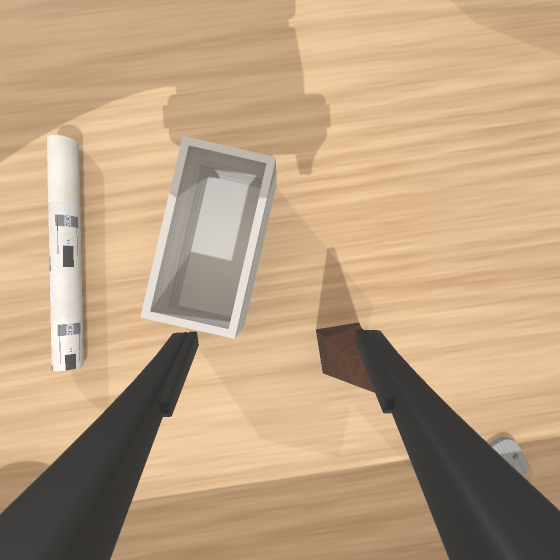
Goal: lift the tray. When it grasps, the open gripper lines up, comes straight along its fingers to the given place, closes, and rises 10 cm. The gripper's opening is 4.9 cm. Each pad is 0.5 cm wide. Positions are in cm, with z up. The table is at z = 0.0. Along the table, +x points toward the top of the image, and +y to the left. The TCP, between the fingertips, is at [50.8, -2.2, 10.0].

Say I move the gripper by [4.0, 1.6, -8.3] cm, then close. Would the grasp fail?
No.

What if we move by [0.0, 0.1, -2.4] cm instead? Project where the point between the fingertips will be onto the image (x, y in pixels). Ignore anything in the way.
[273, 325]

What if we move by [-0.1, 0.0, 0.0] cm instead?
[277, 339]

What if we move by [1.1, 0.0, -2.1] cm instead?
[276, 297]

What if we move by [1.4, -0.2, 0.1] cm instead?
[284, 291]

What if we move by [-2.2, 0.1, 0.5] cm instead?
[272, 412]

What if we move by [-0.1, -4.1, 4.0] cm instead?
[507, 383]

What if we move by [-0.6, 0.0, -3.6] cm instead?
[276, 335]

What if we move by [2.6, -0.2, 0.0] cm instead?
[281, 254]
